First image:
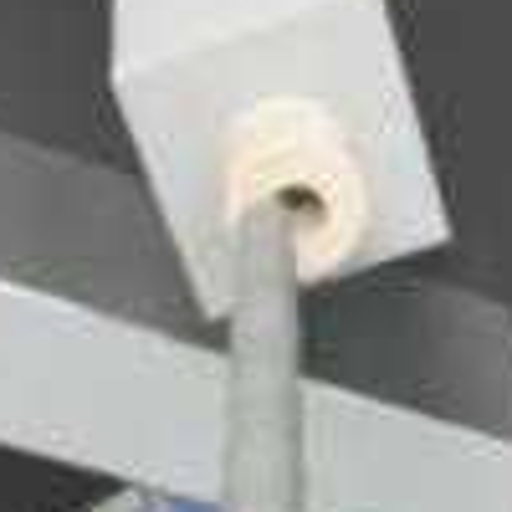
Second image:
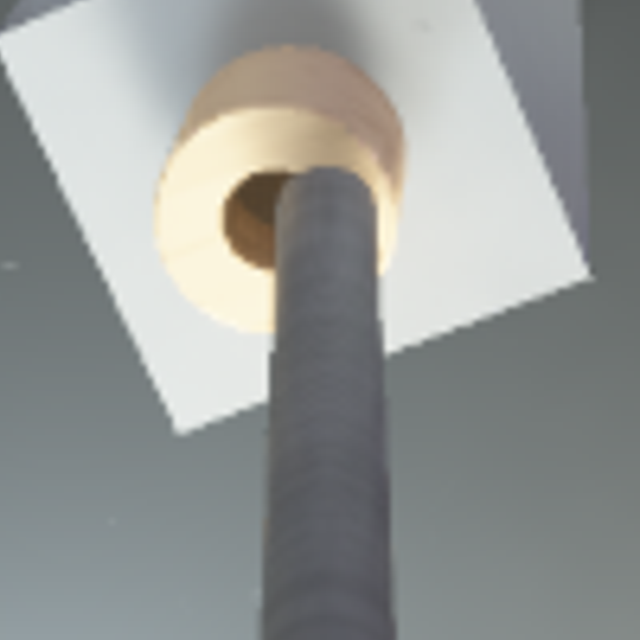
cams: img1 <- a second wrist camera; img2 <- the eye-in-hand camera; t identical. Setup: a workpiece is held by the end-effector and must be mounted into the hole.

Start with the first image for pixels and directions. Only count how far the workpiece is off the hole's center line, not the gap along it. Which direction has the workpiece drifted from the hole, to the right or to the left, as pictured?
It has drifted to the left.

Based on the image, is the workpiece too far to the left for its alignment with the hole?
Yes

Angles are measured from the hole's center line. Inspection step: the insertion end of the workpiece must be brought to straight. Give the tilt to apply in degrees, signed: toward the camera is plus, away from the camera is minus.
5°

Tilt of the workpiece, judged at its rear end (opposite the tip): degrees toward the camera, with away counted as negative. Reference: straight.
5°

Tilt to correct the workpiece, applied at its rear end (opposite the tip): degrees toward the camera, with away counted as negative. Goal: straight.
-5°

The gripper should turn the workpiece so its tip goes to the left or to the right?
So the tip goes to the left.
